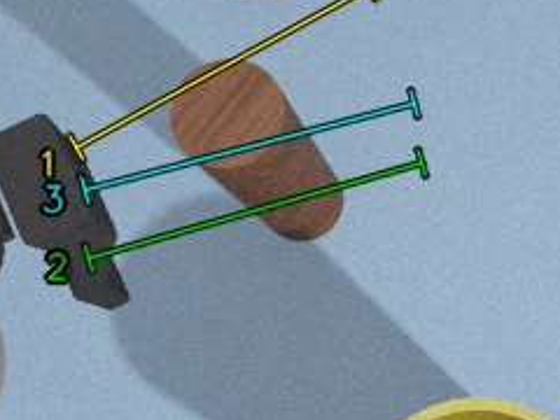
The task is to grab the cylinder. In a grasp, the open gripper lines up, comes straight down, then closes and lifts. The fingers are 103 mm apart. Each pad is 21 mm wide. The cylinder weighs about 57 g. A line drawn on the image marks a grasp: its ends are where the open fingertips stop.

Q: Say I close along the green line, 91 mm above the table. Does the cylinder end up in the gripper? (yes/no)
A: no
